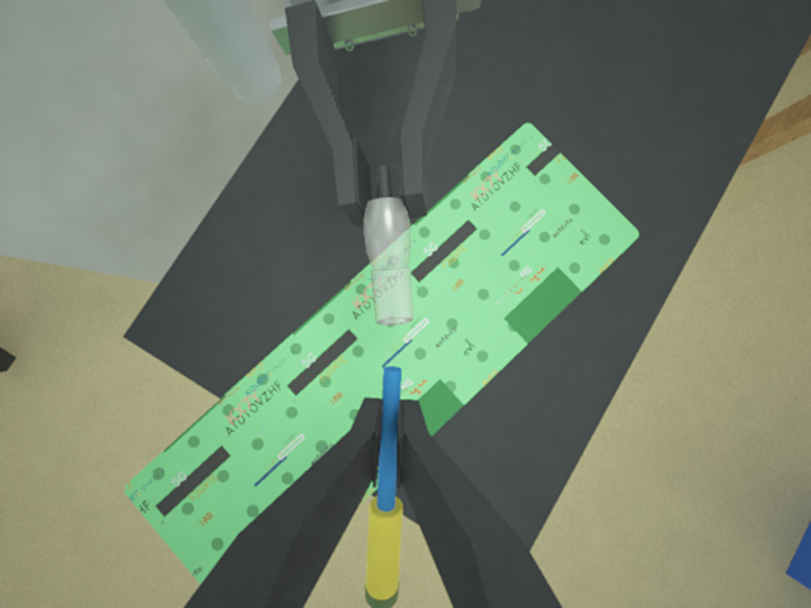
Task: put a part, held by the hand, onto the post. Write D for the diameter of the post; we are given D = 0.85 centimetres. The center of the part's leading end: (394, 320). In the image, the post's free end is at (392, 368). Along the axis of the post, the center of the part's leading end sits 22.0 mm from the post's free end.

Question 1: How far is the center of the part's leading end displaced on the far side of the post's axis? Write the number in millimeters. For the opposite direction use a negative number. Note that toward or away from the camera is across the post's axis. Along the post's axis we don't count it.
+0.1
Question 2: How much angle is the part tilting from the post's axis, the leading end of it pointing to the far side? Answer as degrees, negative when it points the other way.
+5
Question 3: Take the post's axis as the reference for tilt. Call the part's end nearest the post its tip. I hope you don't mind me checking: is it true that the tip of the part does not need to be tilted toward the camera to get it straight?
No
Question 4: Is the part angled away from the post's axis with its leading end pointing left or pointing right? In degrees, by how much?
7° right
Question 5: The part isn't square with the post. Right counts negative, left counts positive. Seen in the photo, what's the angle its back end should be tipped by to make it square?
-7°
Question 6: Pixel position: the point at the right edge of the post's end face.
(401, 369)
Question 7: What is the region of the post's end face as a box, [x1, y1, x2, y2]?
[383, 366, 401, 371]
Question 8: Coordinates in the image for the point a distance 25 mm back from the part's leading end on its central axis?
(390, 265)
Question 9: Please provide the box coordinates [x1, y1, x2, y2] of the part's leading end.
[375, 316, 413, 325]
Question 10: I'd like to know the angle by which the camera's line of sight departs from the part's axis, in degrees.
78
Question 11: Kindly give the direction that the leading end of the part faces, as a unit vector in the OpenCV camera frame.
[0.07, 0.99, 0.15]
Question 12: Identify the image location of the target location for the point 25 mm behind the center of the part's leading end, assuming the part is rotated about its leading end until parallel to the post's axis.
(397, 265)
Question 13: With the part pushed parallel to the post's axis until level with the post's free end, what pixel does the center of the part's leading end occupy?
(392, 368)
